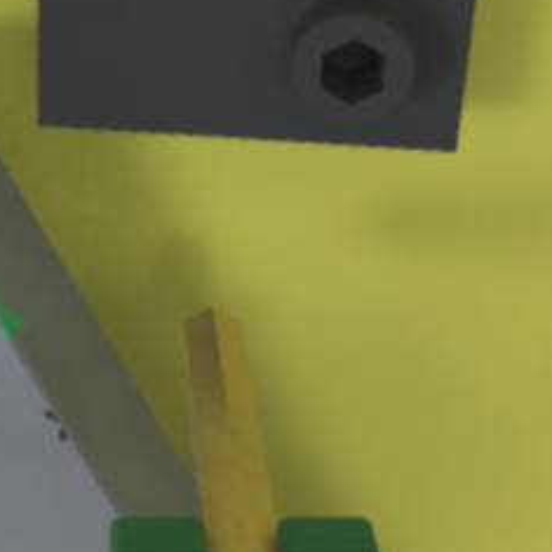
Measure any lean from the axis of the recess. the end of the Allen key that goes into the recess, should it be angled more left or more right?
right

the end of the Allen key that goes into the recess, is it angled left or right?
left

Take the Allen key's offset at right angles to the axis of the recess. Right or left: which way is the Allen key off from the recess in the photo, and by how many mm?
Left, 16.9 mm

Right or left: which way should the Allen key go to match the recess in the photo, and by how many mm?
Right, 16.9 mm

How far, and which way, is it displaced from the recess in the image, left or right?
16.9 mm left

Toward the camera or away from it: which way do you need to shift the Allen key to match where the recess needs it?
Toward
